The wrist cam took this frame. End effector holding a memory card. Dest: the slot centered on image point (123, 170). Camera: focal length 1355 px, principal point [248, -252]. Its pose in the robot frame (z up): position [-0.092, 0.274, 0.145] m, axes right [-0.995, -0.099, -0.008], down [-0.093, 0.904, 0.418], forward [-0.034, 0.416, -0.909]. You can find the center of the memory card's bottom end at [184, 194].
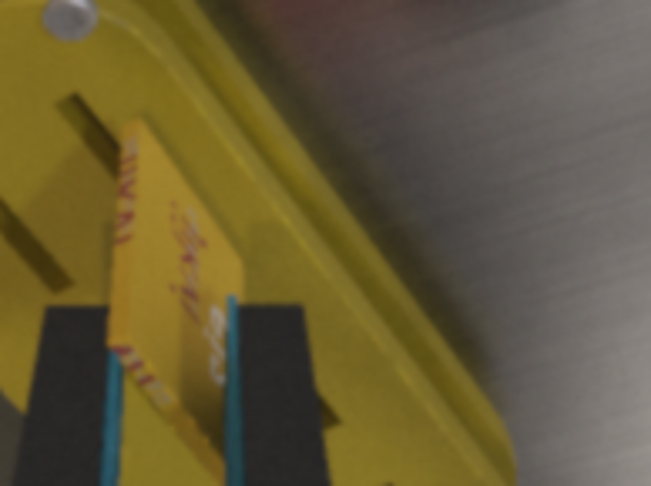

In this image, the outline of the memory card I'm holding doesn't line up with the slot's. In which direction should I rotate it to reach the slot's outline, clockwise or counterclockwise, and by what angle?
Counterclockwise, 2°.

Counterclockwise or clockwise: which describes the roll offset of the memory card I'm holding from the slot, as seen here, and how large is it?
Clockwise, 2°.

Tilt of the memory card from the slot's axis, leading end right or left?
left

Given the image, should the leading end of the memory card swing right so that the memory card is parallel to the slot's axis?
yes

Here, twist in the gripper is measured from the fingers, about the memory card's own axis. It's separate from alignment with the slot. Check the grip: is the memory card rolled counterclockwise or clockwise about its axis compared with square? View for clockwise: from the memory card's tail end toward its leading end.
counterclockwise

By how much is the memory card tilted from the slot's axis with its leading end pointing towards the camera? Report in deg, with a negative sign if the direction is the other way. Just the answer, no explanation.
-3

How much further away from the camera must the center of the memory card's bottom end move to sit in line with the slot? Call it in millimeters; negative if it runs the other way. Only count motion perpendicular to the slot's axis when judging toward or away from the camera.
3.3

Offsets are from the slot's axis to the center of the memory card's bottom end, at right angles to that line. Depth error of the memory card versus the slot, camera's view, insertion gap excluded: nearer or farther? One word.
nearer

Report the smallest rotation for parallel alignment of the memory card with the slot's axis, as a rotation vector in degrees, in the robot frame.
[-3, 2, 0]

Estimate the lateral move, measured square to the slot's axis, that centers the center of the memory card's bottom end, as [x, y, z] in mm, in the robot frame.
[7.5, 3.2, 0.0]

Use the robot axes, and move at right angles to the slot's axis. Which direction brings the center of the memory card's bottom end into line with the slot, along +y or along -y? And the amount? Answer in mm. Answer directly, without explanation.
+y, 3.2 mm

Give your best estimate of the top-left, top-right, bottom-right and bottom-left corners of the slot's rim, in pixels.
[52, 103], [77, 91], [191, 233], [167, 244]

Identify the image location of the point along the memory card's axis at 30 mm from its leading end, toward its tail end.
[183, 408]

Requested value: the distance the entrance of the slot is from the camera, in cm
17.2 cm

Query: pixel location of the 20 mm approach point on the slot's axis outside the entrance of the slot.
[106, 300]

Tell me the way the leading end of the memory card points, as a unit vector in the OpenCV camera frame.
[-0.04, -0.38, 0.93]

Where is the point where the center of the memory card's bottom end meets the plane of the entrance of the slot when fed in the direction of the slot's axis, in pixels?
[187, 154]
